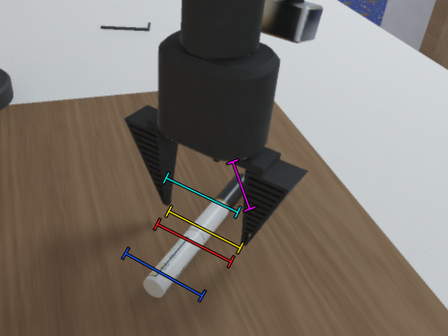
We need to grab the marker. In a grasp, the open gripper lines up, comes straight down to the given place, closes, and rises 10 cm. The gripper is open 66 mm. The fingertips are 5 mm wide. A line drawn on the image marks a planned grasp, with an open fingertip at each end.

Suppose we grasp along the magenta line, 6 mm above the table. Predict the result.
A finger catches its edge, and pushes it aside.
